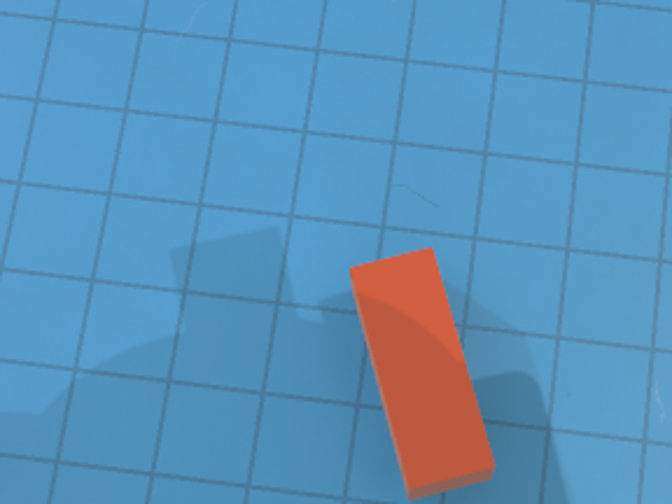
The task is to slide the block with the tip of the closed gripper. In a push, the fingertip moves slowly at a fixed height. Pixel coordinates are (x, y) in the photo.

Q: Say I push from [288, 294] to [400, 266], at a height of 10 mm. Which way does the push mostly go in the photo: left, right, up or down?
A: right

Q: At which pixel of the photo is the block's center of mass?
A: [420, 374]

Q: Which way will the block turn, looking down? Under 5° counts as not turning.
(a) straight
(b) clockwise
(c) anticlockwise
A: b
